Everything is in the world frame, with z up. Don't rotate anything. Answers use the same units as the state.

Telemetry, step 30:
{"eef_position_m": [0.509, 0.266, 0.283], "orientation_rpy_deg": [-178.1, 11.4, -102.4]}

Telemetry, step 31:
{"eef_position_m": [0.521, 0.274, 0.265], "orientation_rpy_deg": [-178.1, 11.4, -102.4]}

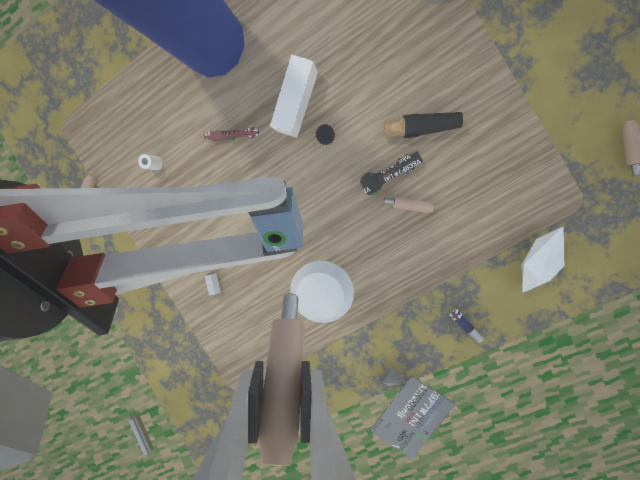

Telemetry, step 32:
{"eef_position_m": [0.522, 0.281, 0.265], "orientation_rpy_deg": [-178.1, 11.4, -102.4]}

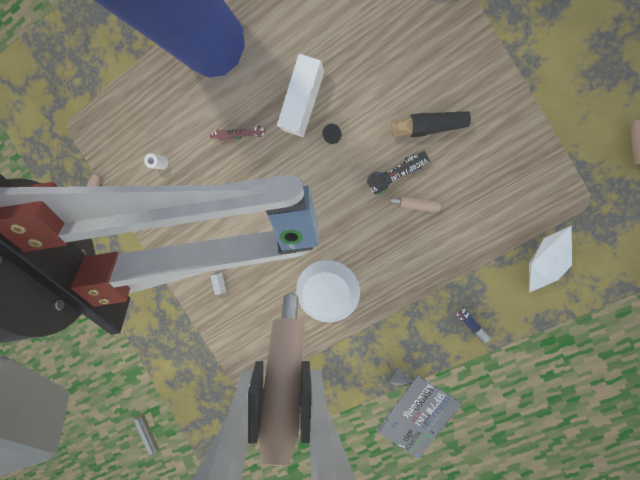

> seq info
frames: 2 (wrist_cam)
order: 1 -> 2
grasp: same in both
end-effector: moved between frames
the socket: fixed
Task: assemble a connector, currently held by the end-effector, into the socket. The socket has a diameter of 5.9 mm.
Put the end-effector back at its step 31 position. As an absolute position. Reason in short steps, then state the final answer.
Now at [0.522, 0.281, 0.265]
Move by [-0.001, -0.007, 0.000]
x: 0.522 - 0.001 = 0.521
y: 0.281 - 0.007 = 0.274
z: 0.265 + 0.000 = 0.265
=> [0.521, 0.274, 0.265]
